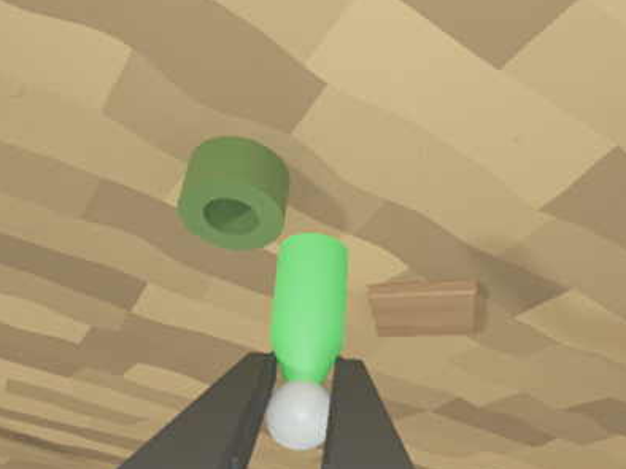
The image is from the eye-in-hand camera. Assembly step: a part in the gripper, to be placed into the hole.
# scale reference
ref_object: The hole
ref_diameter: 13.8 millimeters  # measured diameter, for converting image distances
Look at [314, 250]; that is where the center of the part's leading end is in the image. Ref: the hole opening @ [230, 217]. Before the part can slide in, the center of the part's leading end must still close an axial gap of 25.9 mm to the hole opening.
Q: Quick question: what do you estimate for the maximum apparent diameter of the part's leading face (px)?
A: 64 px
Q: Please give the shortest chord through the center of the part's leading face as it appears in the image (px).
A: 33 px
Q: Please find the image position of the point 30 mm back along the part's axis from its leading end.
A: [301, 400]
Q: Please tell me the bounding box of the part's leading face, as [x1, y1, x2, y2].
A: [282, 232, 346, 265]
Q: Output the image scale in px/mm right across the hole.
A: 4.1
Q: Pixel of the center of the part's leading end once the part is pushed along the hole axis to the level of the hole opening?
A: [325, 153]
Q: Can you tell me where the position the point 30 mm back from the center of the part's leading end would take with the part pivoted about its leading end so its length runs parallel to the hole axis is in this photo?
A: [298, 392]
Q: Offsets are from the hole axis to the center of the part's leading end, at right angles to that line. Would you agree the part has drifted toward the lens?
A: Yes
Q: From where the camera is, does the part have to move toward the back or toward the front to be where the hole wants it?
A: back
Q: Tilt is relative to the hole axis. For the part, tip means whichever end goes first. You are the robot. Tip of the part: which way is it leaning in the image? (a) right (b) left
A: b
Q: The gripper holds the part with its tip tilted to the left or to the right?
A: The tip is tilted to the left.
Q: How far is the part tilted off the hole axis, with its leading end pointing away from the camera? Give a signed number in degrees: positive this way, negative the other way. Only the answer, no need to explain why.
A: -7
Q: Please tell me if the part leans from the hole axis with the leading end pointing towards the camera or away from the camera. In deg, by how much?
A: Towards, 7°
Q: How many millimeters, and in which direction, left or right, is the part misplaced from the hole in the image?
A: 19 mm, right
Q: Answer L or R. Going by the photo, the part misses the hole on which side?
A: R
